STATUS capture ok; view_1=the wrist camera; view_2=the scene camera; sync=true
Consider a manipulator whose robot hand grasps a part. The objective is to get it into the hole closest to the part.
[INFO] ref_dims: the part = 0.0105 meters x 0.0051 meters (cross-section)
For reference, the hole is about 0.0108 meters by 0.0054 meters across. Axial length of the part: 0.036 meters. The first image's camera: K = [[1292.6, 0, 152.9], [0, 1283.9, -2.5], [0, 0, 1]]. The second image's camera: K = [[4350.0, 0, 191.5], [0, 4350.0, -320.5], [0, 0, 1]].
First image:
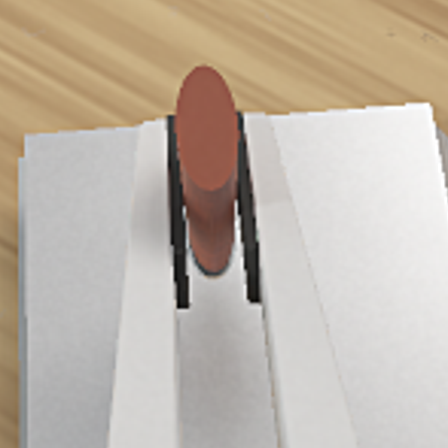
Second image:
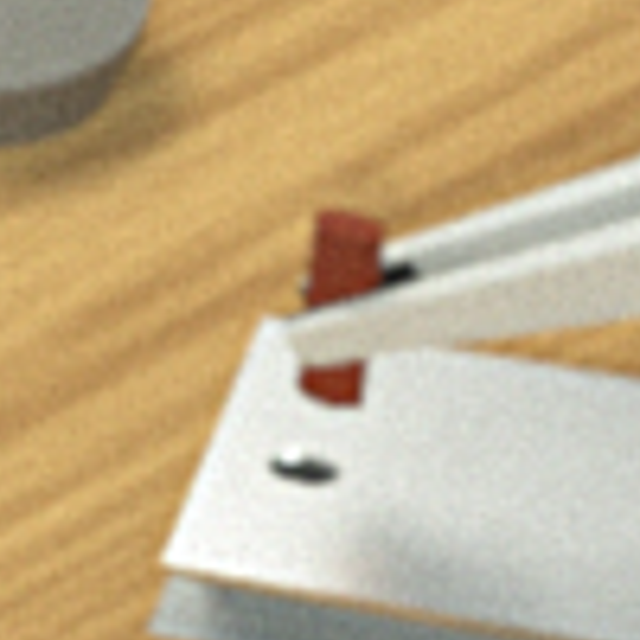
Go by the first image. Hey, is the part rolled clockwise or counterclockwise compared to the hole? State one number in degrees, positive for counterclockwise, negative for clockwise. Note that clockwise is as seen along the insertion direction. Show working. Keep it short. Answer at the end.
Across its tip, its midline runs from [187, 223] to [234, 220]
Matched to the hole, that would run from [187, 224] to [234, 220]
So it's rolled about 1° clockwise
Answer: -1

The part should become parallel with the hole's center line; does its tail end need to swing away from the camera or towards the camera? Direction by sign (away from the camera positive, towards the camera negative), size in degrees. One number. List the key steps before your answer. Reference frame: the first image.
If it were straight, the part would be seen about 21° from end-on
It's seen about 12° from end-on
Its tail end leans 21 - 12 = 9° towards the camera, so its tip points away from the camera
Answer: 9

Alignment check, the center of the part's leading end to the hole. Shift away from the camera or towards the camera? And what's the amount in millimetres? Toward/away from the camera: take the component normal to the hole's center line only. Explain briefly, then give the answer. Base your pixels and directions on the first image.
The first image: tip at [211, 222], hole at [209, 232]
The second image: tip at [329, 394], hole at [303, 469]
Let g be the gap along the axis, d the offset away from the first image's camera, and s the offset to the right in the first image
s ≈ 0.2 mm
In the first image it looks 1.1 mm out along the axis: 0.34 g + 0.94 d = 1.1
In the second image it looks 10.3 mm out along the axis: 0.68 g + 0.27 d + 0.68 s = 10.3
Solving: g = 16.9 mm, d = -4.9 mm
Answer: Away, 4.9 mm

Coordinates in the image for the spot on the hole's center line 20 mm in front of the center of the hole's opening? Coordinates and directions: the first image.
[206, 167]

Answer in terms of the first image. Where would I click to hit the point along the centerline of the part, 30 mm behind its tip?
[207, 146]

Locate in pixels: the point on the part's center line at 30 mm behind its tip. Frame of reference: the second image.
[346, 253]

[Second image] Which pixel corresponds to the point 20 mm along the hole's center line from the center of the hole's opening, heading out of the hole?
[295, 374]

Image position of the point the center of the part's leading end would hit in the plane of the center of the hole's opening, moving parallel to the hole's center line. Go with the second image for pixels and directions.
[336, 474]

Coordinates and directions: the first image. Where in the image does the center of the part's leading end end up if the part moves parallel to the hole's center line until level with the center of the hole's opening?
[213, 273]
